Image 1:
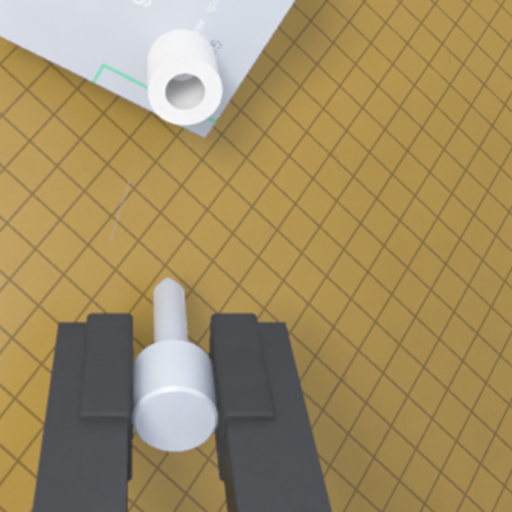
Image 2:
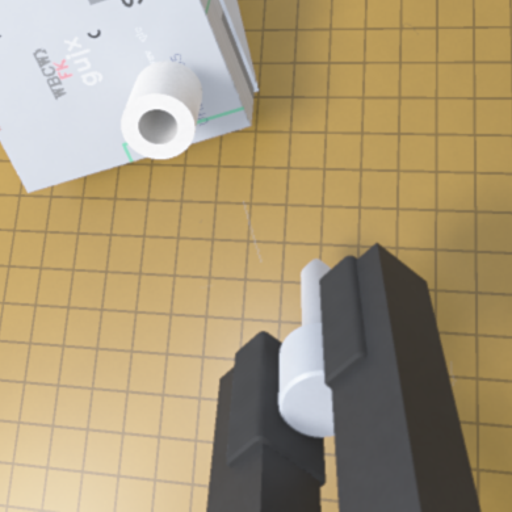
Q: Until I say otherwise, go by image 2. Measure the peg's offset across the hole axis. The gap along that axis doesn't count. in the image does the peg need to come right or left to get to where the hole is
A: left
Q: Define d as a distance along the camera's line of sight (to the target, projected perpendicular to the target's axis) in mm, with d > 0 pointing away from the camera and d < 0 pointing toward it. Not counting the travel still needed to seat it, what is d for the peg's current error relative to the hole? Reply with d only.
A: 28.6
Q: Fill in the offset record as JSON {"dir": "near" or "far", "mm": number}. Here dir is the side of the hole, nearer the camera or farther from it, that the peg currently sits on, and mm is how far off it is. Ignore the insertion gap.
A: {"dir": "far", "mm": 28.6}
